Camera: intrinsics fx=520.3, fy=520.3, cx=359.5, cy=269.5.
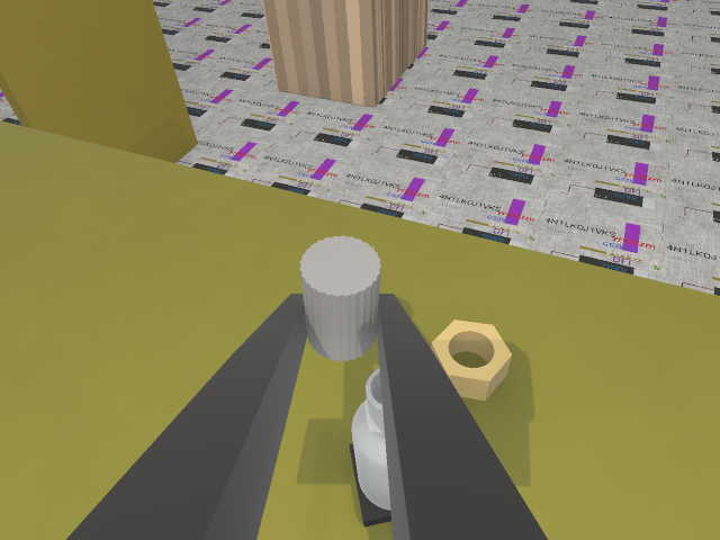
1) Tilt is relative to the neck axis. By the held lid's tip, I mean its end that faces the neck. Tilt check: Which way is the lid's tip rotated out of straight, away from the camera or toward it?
The tip is rotated 3° away from the camera.
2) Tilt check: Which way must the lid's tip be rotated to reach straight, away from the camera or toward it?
The tip must be rotated 3° toward the camera.
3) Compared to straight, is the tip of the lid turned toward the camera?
No
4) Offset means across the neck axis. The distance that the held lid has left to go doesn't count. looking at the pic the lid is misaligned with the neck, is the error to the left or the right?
to the left
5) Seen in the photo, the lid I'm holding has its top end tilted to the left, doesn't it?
No
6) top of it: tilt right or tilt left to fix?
left
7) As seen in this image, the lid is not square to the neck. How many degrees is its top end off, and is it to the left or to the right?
4 degrees, to the right
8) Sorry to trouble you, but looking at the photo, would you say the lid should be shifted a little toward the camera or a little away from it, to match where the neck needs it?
toward
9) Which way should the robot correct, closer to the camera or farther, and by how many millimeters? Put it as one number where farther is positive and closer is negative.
-12.9 mm
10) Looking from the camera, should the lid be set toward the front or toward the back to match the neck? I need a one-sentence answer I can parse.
It should be set toward the front.
